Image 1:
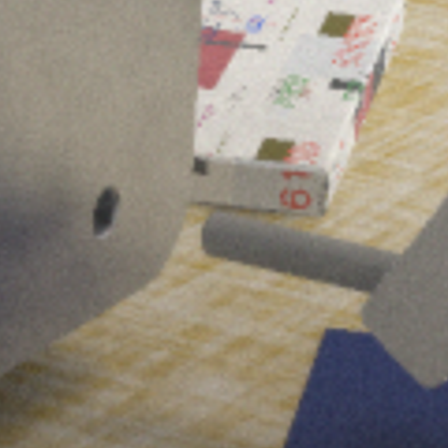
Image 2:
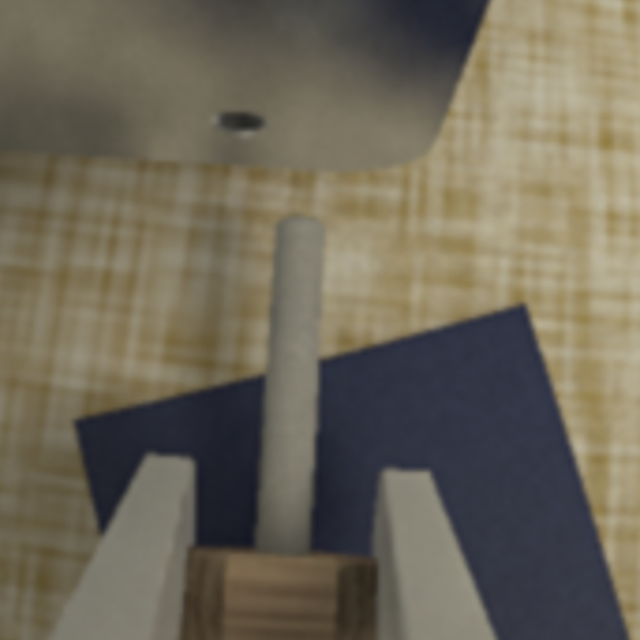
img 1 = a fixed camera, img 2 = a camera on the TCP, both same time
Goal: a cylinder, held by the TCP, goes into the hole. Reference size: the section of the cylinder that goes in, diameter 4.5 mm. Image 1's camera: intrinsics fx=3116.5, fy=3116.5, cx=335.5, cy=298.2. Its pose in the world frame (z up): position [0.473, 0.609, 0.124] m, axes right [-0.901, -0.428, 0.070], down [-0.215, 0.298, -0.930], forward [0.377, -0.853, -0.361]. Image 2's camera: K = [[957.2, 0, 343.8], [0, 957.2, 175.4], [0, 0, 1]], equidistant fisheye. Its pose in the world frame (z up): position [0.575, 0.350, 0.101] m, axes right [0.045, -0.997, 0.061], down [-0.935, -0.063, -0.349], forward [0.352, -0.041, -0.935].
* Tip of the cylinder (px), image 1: (209, 232)
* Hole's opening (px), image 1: (106, 212)
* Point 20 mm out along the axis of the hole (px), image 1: (289, 255)
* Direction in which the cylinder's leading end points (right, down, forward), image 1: [-0.90, -0.21, 0.38]
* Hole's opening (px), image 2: (240, 124)
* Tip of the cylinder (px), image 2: (300, 222)
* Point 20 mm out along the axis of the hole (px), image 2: (221, 340)
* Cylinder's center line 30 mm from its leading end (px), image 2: (282, 560)
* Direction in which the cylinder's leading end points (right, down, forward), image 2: [0.04, -0.94, 0.35]
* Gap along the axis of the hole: 8.3 mm
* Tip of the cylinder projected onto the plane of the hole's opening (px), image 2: (306, 137)
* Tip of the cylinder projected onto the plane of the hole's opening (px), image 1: (135, 215)
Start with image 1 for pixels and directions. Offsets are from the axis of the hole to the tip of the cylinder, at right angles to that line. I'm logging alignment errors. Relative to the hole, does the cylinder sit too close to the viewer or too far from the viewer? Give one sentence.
It sits too far from the viewer.
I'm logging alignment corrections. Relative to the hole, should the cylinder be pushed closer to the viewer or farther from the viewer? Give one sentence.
It should be pushed closer to the viewer.
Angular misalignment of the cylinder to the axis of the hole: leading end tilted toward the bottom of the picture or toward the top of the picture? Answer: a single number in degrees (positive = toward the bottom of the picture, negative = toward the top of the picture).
0
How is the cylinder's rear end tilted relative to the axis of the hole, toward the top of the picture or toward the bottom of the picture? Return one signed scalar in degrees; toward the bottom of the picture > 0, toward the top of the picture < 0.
0
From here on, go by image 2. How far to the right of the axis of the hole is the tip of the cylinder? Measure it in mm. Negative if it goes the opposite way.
6.2
